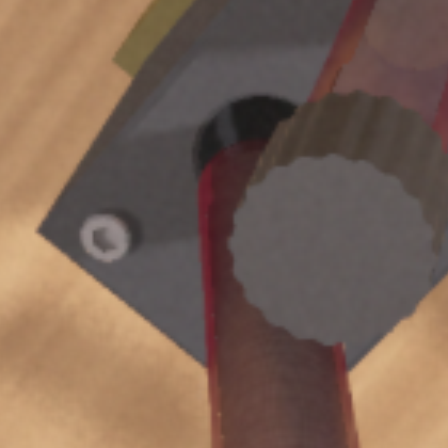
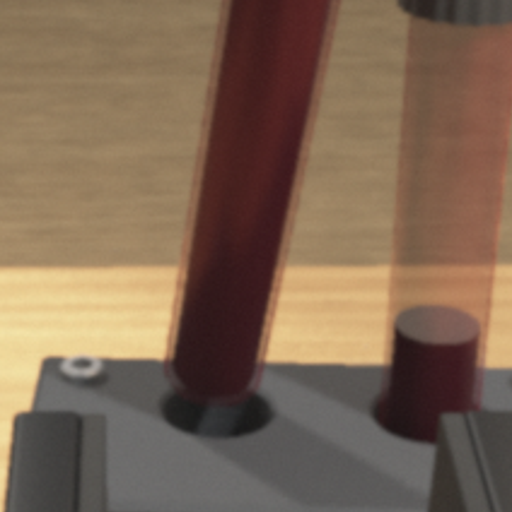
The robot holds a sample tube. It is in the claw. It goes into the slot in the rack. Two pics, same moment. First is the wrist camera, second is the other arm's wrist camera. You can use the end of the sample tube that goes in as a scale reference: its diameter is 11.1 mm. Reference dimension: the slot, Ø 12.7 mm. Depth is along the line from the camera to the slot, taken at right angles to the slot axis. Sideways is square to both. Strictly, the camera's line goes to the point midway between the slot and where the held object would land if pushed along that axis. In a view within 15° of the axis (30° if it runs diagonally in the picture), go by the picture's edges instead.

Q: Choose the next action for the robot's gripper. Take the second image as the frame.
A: Tilt the sample tube's rear end 7 deg left and 11 deg away from the camera, pivoting on its tip. Move the sample tube 0.8 mm right and 0.8 mm away from the camera. Then push it straight in.

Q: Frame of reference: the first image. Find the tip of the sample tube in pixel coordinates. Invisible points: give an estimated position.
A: (256, 190)

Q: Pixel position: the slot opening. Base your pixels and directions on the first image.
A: (263, 162)

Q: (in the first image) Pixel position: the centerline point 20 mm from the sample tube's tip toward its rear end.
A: (267, 287)

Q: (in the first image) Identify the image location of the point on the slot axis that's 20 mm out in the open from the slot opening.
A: (222, 249)

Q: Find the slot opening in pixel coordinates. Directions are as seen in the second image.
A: (217, 407)

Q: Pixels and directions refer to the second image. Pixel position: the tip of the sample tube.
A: (211, 378)

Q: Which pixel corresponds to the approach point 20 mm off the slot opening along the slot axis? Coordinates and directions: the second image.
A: (220, 250)

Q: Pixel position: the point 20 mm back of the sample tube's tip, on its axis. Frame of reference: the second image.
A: (237, 236)

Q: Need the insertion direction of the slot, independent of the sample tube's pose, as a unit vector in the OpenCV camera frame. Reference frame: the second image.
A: [0.00, 0.90, 0.44]

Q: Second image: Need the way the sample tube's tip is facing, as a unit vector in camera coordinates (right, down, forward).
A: [-0.11, 0.79, 0.60]

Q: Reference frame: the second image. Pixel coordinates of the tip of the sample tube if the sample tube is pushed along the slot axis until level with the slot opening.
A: (210, 410)

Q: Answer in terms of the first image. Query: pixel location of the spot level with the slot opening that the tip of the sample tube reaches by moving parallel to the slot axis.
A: (264, 172)

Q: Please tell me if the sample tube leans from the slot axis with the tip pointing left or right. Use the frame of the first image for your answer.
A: Left
